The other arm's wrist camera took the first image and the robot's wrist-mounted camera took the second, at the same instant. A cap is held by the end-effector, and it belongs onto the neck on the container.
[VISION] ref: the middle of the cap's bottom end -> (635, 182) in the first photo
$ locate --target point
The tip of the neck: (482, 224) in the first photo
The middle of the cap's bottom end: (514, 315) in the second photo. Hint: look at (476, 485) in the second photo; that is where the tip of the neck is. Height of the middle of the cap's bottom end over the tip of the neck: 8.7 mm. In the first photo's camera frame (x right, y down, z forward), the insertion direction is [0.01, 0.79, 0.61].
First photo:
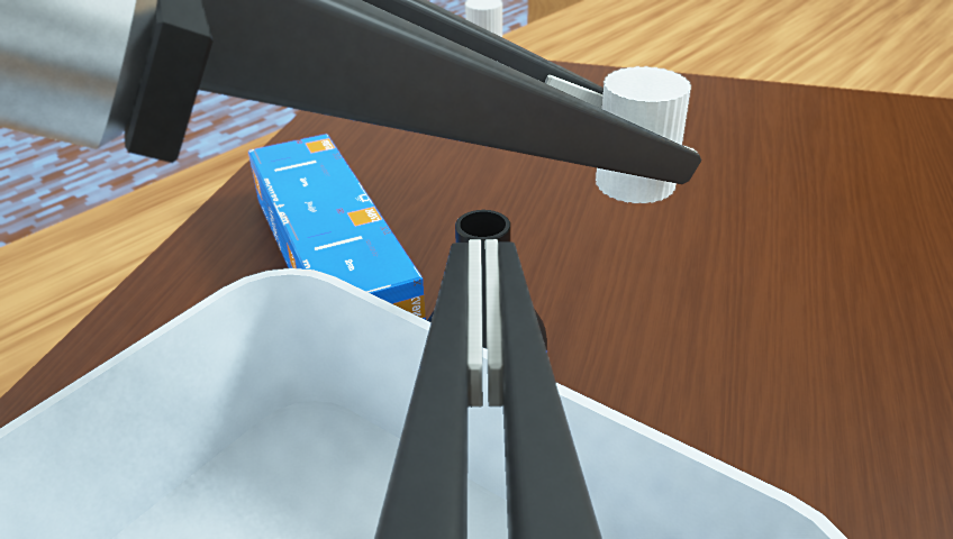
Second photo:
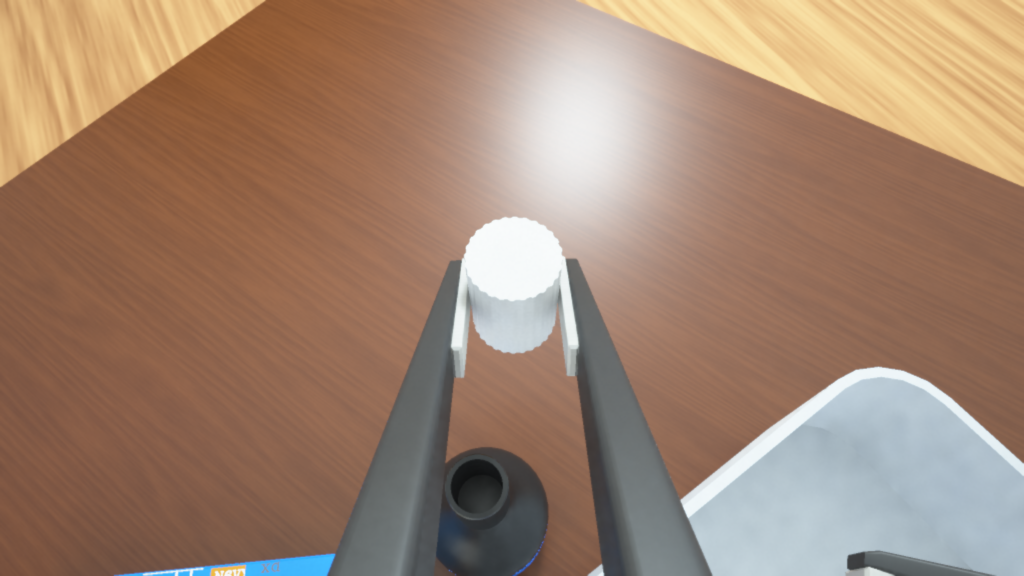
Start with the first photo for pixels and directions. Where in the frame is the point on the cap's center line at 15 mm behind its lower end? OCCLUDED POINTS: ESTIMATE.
(642, 126)
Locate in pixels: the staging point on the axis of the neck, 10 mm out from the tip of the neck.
(482, 189)
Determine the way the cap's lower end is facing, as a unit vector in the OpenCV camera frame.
[0.01, 0.79, 0.61]
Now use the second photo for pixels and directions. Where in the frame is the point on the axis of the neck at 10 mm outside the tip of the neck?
(473, 476)
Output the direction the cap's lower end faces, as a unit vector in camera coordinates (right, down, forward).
[0.01, 0.48, 0.87]
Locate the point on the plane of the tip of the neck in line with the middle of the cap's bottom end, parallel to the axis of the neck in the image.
(514, 331)
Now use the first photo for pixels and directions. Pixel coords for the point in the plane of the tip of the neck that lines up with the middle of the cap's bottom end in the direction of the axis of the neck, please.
(631, 213)
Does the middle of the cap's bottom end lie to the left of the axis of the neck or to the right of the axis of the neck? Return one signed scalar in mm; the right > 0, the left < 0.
36.7
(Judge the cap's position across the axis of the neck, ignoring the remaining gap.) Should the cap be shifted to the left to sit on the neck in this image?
Yes
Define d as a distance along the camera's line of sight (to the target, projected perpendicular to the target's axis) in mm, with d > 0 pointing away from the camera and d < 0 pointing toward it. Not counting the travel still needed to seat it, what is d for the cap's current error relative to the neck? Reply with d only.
8.1
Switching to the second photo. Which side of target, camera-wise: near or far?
Far.
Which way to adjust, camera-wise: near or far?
Near.
